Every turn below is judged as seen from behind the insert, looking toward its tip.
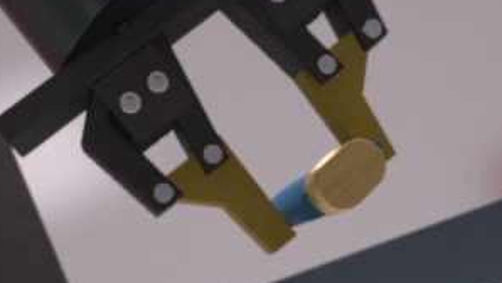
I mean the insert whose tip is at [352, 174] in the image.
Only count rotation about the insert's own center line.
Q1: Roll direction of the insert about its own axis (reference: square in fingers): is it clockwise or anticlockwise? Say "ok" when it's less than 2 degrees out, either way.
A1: Clockwise
